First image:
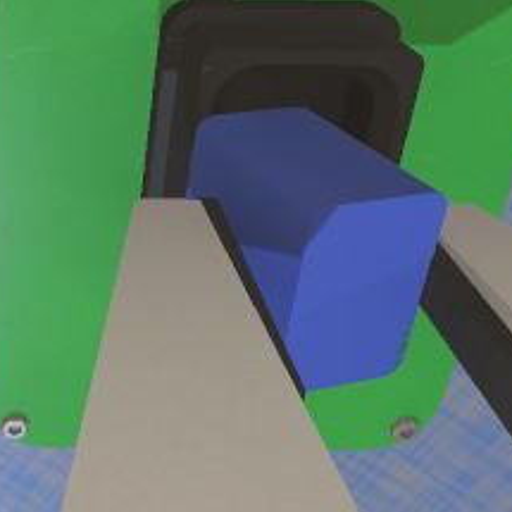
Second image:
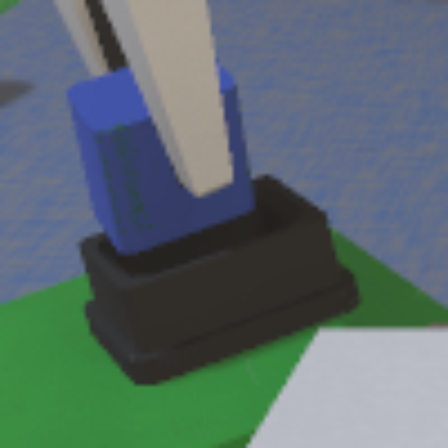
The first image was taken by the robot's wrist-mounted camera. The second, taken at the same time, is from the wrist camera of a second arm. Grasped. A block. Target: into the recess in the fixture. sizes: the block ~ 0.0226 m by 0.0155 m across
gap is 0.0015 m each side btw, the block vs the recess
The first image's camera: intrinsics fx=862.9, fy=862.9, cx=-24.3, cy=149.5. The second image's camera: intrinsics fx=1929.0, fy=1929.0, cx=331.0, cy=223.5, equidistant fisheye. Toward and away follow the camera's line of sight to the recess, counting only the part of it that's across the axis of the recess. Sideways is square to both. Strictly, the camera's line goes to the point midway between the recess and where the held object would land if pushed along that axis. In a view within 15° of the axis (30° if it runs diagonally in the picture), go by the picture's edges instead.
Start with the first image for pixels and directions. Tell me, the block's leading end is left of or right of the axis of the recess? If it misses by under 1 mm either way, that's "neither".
left
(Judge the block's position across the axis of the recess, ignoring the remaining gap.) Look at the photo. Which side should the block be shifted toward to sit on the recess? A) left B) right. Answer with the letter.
B
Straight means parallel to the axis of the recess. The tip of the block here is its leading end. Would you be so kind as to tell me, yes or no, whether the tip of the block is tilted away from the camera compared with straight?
No
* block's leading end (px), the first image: (242, 195)
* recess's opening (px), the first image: (291, 177)
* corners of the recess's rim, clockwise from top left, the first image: (232, 79), (388, 81), (345, 265), (203, 264)
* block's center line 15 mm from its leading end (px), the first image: (317, 260)
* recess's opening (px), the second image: (199, 229)
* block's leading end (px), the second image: (173, 207)
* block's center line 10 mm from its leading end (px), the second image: (163, 154)
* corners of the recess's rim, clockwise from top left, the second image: (104, 240), (255, 186), (298, 217), (139, 275)
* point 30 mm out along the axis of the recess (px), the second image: (151, 43)
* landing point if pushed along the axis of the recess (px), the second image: (177, 220)
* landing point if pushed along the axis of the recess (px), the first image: (237, 187)
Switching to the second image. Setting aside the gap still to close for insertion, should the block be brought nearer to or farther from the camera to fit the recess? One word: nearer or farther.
nearer
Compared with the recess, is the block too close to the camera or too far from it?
Too far
